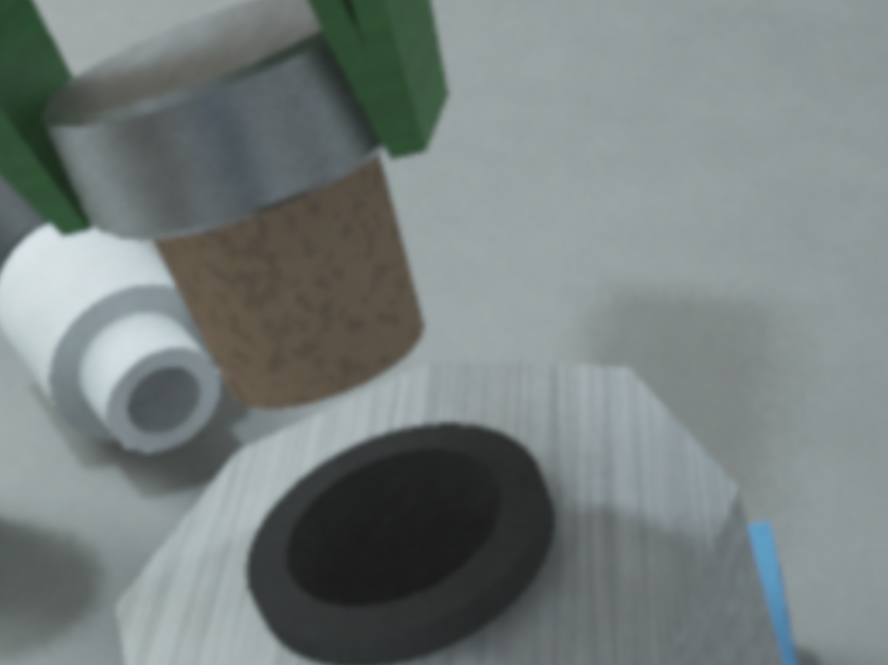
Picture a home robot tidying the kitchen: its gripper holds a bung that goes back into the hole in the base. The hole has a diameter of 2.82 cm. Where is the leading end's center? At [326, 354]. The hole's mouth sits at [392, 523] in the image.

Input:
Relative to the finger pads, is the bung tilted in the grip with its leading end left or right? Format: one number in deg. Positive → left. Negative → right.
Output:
1

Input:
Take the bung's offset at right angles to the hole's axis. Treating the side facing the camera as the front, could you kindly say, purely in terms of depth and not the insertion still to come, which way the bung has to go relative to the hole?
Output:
Toward the front

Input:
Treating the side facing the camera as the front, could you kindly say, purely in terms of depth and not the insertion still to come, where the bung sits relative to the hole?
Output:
Behind it

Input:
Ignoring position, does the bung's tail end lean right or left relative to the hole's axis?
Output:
Right

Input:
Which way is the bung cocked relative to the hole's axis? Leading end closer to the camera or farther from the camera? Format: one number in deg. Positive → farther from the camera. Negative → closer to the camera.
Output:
-7

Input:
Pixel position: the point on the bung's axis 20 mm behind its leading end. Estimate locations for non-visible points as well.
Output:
[268, 202]

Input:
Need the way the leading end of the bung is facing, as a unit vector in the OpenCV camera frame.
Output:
[0.31, 0.84, 0.45]

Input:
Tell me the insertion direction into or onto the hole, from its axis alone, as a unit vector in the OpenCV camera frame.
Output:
[0.32, 0.77, 0.56]

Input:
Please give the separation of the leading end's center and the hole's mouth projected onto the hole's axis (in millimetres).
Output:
21

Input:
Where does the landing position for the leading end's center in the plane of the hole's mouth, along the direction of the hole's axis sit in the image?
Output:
[385, 485]

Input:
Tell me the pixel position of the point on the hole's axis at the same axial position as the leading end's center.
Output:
[332, 389]

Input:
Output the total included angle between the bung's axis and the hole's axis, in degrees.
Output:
7
